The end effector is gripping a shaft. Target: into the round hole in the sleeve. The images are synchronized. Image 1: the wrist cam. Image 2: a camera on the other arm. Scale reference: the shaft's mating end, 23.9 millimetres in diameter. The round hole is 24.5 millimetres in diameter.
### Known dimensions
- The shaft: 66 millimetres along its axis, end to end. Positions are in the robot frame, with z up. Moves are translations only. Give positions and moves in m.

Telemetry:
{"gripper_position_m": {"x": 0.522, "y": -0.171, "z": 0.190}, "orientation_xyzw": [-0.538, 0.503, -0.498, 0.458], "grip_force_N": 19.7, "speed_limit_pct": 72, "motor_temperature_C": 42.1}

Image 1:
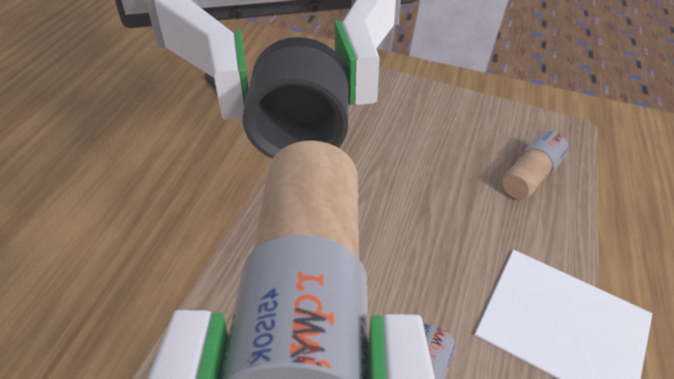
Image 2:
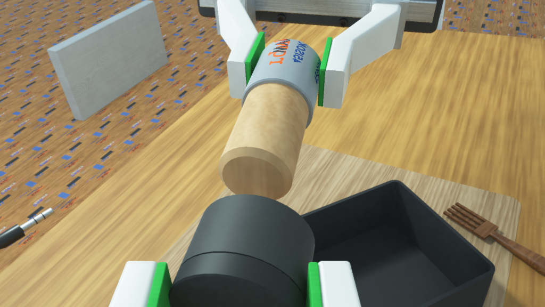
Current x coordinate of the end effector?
0.522
